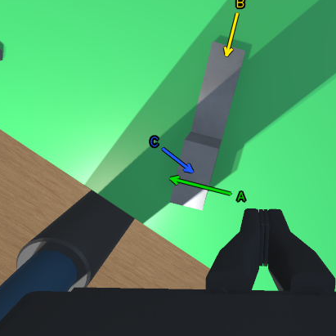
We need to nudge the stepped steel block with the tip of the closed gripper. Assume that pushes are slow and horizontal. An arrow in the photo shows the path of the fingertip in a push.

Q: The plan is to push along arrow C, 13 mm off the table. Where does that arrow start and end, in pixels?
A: From [163, 148] to [191, 171]

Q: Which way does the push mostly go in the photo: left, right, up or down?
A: right

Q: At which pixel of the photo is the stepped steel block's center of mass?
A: [202, 148]

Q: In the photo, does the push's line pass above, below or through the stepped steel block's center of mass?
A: Below it

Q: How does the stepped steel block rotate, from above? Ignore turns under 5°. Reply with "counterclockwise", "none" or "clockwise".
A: counterclockwise
